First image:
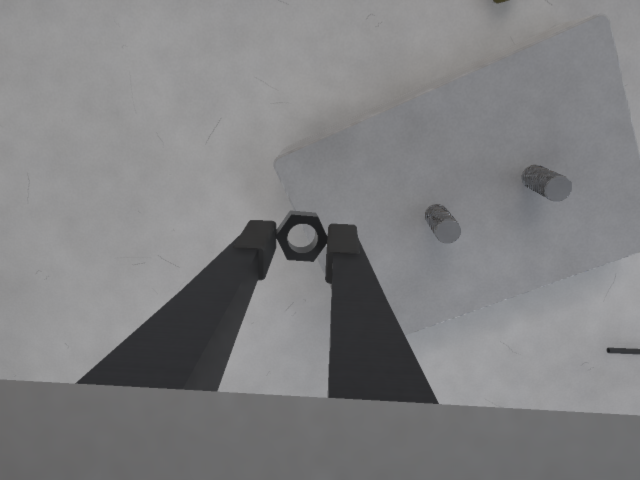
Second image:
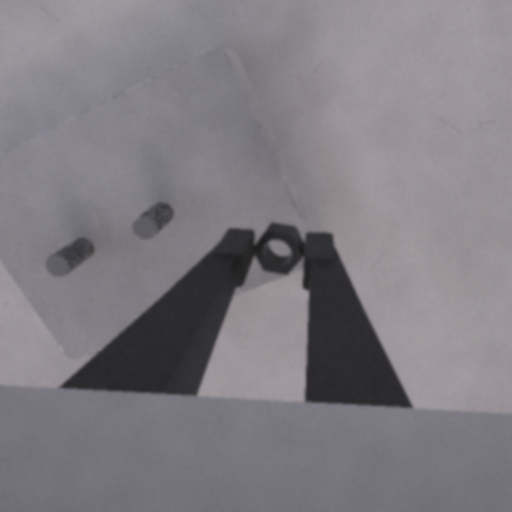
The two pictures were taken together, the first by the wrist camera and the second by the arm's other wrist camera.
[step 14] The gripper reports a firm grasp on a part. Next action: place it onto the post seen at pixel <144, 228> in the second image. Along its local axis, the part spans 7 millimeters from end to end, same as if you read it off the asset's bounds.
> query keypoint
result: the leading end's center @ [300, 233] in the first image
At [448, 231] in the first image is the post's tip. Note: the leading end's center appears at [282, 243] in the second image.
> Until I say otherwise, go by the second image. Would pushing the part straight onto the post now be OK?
Not yet. Swing the part's tail end 9° right and 6° up in the image, pivoting on its leading end. Shift the part 44 mm left and 2 mm up in the image. Then guide it straight on.
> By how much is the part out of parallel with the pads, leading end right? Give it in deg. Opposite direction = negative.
9
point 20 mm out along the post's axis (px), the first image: [465, 255]
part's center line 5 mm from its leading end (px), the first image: [302, 237]
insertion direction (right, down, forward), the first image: [0.04, -0.33, 0.94]
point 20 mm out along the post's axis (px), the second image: [117, 249]
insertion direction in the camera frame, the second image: [0.04, -0.33, 0.94]
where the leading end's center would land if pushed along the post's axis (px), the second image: [284, 235]
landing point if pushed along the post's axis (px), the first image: [302, 224]
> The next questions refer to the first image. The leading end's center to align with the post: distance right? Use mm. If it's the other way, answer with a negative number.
42
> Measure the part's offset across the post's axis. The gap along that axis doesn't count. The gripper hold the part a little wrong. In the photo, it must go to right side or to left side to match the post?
Right side
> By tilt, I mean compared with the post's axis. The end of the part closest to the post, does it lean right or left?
It leans left.
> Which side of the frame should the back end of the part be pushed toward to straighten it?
Left
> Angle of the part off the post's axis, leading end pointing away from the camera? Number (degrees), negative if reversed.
4
